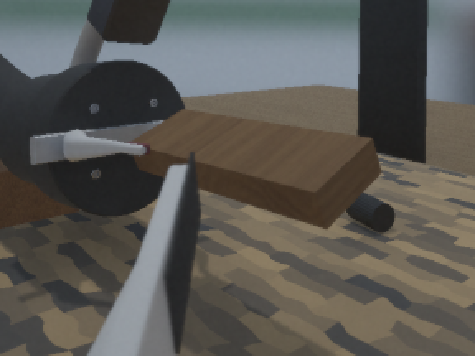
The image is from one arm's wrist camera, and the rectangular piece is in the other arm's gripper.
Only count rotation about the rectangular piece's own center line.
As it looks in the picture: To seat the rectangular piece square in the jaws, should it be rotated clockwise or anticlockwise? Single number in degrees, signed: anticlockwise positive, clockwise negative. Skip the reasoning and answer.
-23
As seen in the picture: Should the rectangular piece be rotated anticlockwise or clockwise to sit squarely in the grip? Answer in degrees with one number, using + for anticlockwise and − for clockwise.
-23
